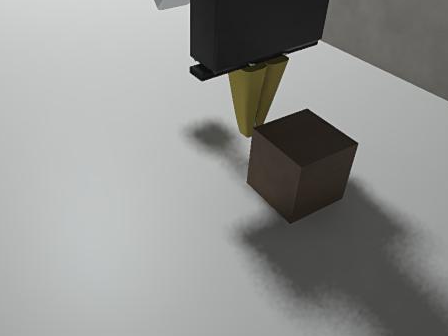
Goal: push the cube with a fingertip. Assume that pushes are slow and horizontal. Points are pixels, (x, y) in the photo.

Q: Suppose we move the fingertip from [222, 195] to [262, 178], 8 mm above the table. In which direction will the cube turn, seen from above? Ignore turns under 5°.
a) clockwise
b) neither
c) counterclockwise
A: a
